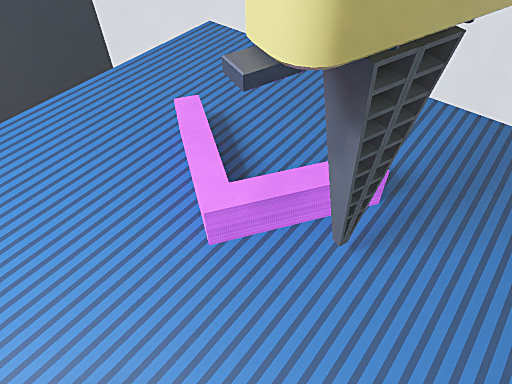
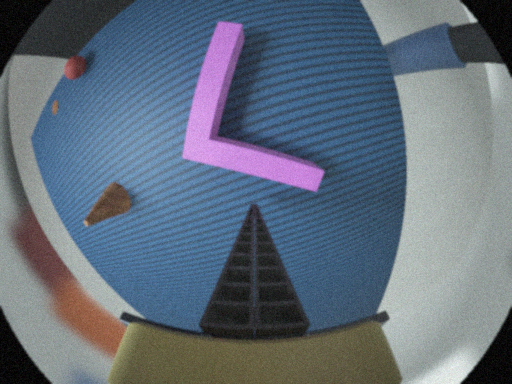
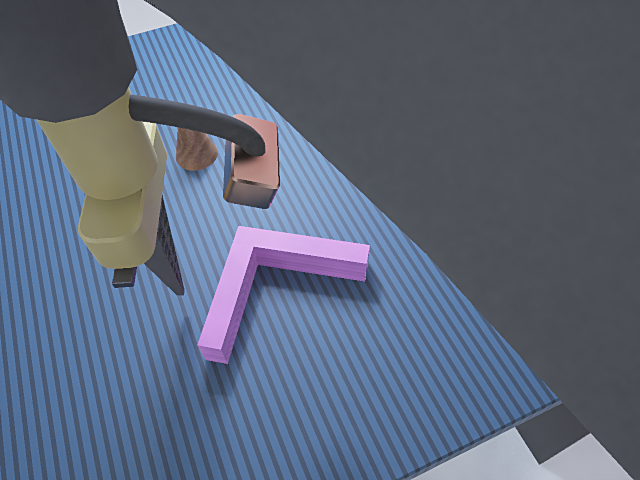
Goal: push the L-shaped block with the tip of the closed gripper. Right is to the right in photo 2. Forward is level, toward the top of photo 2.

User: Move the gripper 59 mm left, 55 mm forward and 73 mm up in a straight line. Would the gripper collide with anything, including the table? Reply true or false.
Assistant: false
